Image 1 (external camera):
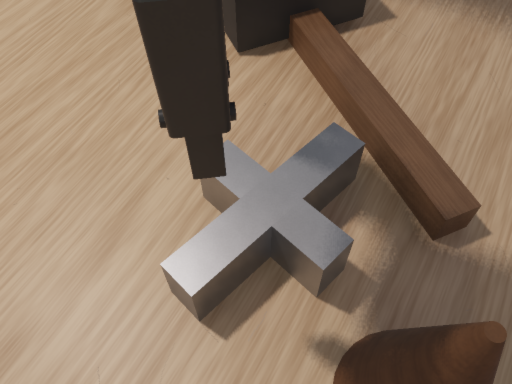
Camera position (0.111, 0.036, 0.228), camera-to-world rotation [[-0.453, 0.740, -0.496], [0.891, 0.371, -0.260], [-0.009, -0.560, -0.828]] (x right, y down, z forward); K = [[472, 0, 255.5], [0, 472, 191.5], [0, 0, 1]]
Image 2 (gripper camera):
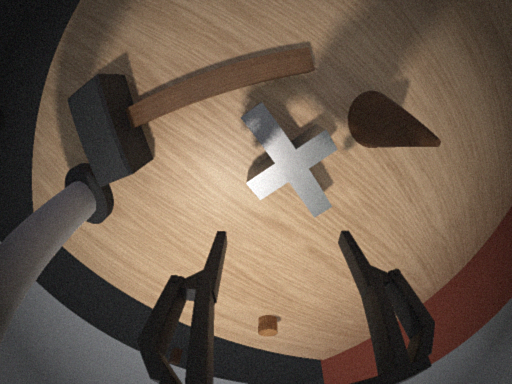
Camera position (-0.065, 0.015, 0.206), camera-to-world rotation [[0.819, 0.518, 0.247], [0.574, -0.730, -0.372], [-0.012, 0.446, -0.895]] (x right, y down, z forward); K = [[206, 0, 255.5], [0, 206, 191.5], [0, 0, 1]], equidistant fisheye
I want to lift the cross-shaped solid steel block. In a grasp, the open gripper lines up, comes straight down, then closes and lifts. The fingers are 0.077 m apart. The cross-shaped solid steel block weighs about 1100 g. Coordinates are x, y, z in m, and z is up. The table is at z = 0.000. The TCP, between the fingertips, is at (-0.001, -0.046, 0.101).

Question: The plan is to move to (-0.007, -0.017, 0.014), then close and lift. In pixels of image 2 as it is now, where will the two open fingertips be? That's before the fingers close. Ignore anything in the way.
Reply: (248, 158) and (325, 160)

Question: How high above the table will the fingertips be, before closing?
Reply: 0.014 m

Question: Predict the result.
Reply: It's held firmly, and lifts cleanly.
